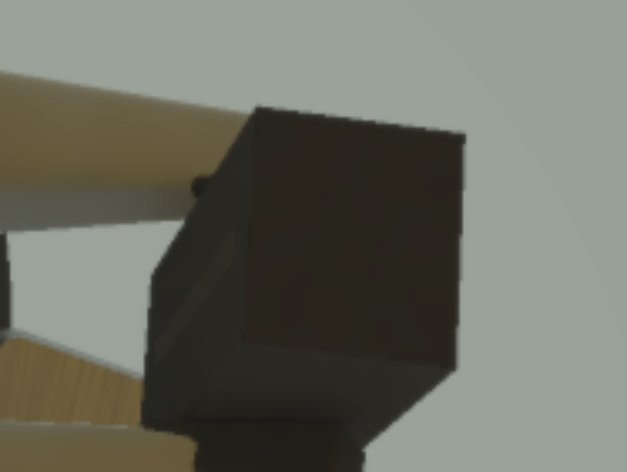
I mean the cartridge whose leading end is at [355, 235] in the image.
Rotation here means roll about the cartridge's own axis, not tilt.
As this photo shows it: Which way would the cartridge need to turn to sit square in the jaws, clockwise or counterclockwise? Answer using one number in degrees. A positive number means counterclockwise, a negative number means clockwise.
-7

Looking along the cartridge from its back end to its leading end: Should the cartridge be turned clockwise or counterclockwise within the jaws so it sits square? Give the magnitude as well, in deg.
counterclockwise, 7°

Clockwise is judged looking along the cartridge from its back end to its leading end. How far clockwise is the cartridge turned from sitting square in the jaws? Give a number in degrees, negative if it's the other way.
7

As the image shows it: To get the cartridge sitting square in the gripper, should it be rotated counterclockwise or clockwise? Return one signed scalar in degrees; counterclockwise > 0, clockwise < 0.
-7
